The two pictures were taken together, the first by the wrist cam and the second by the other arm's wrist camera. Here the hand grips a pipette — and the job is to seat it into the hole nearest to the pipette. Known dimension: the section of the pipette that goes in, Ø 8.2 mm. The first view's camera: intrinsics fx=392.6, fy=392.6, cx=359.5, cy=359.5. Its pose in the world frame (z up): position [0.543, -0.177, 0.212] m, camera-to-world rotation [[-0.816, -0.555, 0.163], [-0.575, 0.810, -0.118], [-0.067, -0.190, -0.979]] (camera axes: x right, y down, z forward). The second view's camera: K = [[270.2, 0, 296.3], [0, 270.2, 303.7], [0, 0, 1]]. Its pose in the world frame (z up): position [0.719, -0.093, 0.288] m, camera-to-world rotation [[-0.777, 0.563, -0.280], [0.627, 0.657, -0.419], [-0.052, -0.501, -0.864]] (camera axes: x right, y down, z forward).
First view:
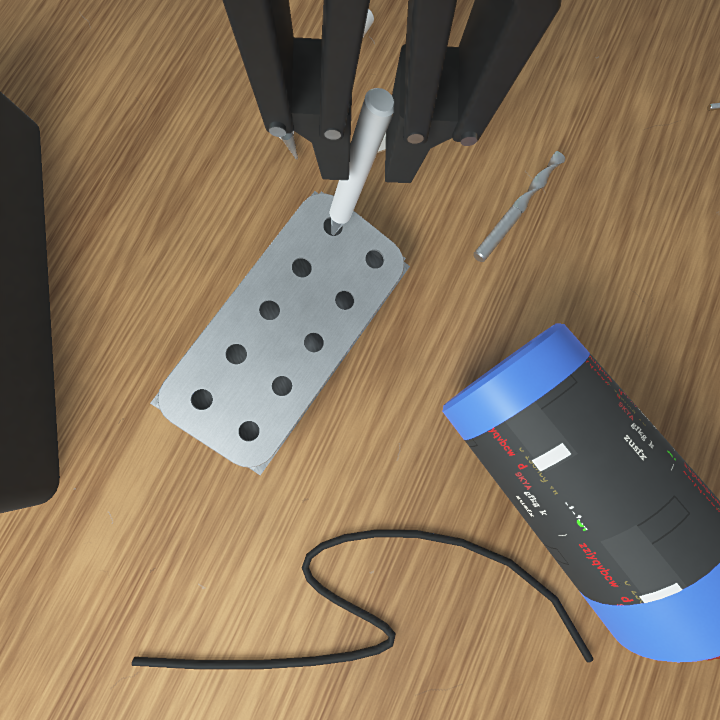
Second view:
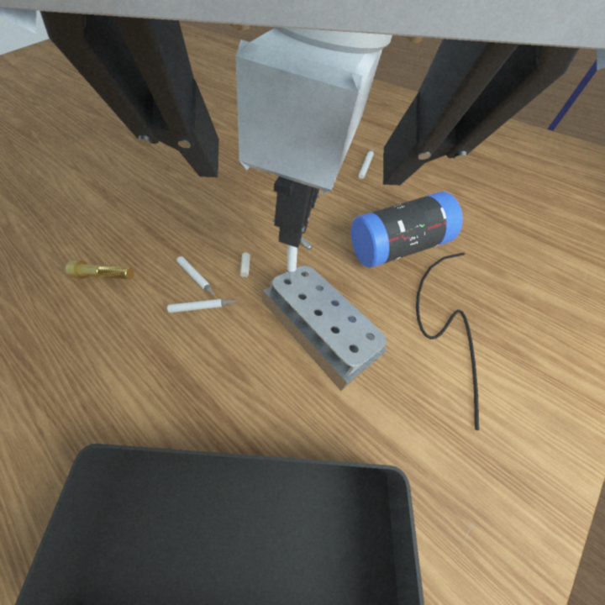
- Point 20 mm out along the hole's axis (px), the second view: (290, 268)
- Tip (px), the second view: (291, 282)
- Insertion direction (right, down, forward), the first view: [-0.18, 0.01, 0.98]
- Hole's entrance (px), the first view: (333, 226)
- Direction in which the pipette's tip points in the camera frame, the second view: [-0.05, 0.73, 0.68]
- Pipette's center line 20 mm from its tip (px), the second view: (291, 268)
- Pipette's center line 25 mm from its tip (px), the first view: (342, 206)

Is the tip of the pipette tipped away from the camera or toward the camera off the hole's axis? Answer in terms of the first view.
Toward

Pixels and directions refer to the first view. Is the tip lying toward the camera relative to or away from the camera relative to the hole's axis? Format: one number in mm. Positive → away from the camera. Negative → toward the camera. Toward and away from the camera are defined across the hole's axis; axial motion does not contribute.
-3.8

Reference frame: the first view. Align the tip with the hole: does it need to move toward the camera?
No
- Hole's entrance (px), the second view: (287, 281)
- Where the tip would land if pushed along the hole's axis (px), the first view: (332, 234)
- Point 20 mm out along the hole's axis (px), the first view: (338, 210)

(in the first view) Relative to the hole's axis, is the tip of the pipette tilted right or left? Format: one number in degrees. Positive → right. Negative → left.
-0.4
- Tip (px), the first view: (332, 233)
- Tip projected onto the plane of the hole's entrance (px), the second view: (291, 282)

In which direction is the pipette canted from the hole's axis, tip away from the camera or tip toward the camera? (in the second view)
Toward

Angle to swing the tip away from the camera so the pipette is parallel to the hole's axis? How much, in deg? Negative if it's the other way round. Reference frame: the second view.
4.5
